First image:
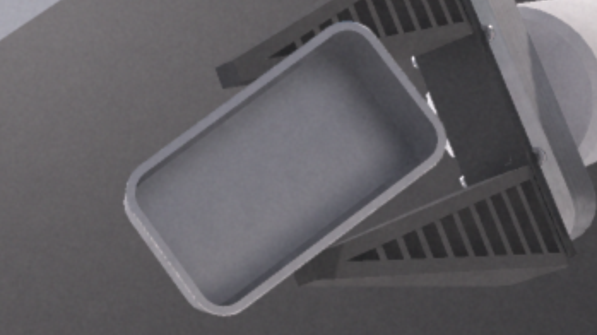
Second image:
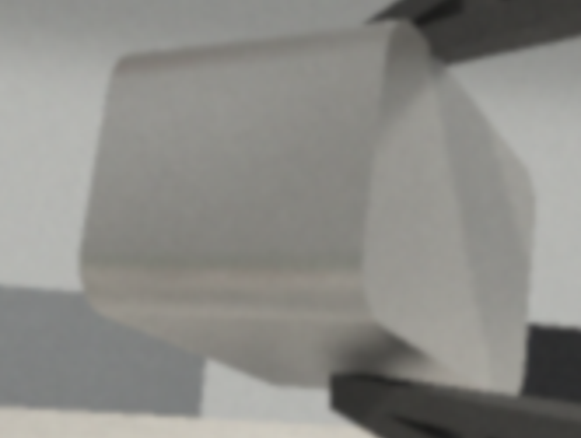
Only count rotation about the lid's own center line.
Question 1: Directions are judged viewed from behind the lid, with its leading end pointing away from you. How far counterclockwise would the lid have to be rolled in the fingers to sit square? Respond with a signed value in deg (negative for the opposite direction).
16
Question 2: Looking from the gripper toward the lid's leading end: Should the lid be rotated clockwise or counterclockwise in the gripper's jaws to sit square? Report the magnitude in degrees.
Counterclockwise, 16 deg
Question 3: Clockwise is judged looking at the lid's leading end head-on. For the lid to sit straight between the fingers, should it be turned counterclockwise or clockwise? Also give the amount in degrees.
Clockwise, 16 deg
